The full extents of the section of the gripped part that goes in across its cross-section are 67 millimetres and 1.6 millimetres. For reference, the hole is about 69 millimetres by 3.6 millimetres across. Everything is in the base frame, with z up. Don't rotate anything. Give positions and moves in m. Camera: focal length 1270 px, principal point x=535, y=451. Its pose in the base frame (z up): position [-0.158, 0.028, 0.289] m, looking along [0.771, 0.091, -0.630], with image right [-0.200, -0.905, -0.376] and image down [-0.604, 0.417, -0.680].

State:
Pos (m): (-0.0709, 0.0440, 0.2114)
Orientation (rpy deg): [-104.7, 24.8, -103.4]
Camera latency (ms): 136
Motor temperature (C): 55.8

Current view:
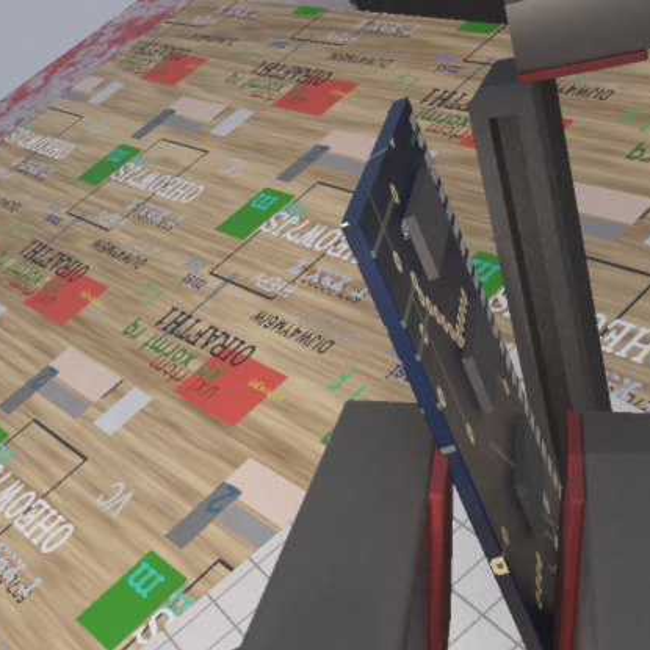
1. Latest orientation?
[-104.7, 24.8, -103.4]

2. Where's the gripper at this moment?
(-0.0709, 0.0440, 0.2114)
